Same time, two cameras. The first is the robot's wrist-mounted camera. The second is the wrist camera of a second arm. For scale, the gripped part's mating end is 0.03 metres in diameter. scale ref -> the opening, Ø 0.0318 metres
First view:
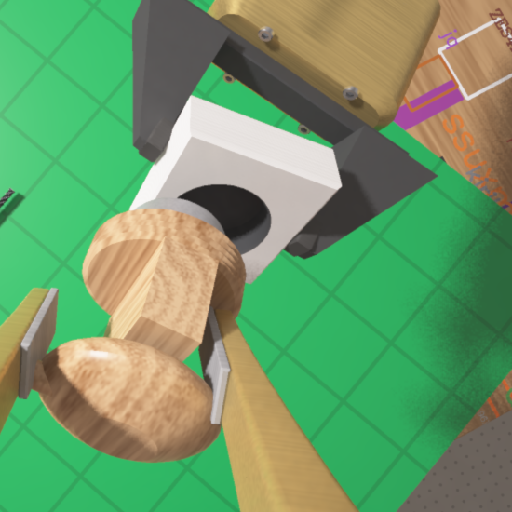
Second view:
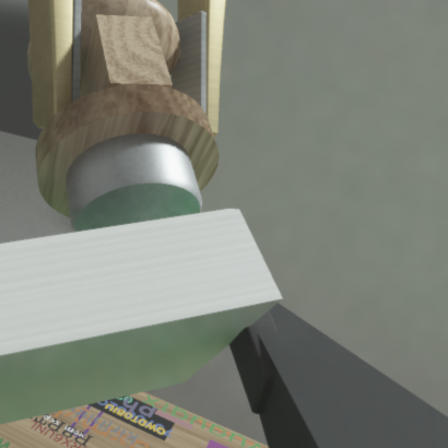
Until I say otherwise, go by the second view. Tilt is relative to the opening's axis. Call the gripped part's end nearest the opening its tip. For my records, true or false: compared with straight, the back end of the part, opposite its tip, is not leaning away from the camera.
False
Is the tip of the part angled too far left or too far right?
Too far left
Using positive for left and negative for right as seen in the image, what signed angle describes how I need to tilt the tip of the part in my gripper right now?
-7.5°
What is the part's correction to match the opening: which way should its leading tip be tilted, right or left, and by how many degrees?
Right, 7.5 degrees
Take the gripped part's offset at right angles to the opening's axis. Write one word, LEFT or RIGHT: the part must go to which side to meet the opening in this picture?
LEFT
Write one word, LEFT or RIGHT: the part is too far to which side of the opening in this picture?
RIGHT
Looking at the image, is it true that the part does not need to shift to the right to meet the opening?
Yes
